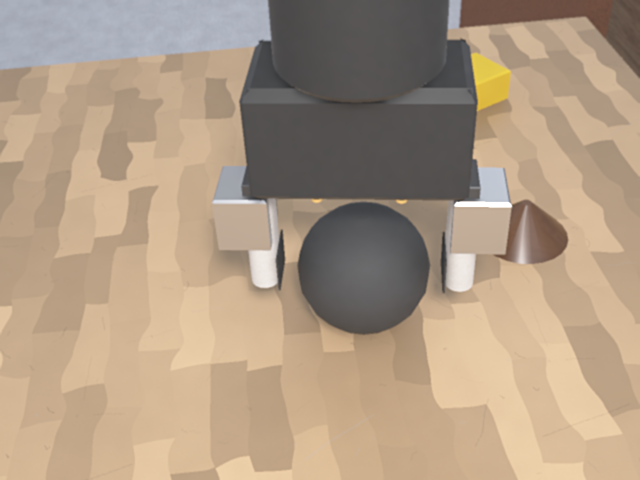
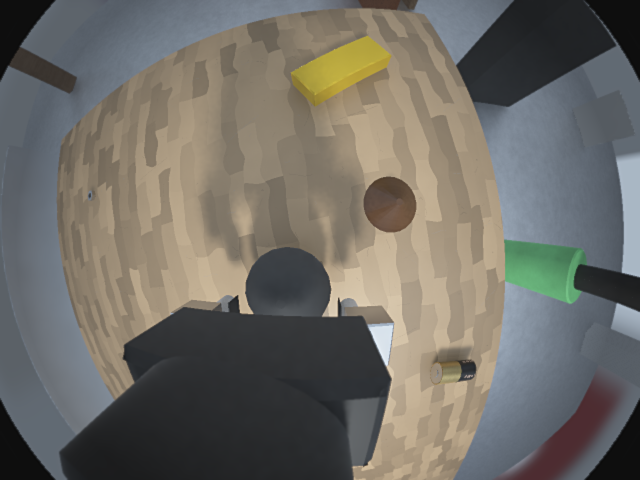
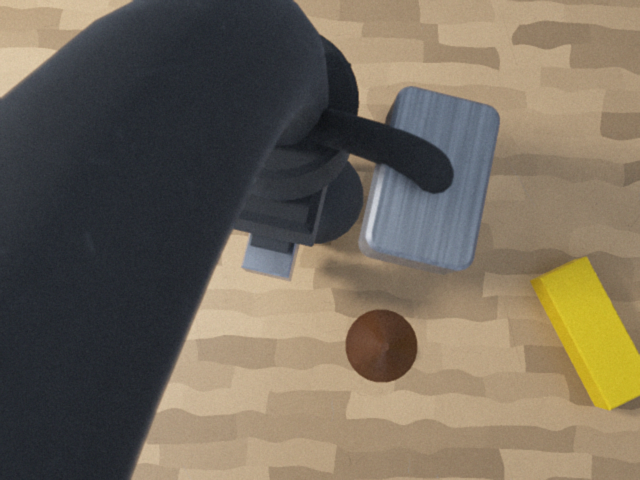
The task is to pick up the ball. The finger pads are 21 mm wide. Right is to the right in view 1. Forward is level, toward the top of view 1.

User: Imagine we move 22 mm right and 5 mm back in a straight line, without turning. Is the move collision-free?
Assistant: No
